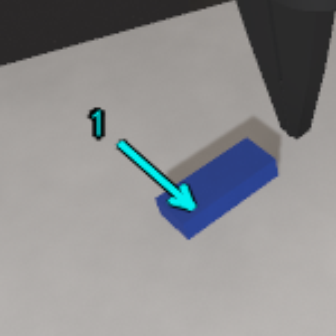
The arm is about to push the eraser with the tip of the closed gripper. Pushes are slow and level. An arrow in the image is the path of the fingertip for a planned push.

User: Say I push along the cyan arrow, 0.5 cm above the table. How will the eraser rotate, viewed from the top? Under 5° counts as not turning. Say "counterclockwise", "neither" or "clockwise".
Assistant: counterclockwise
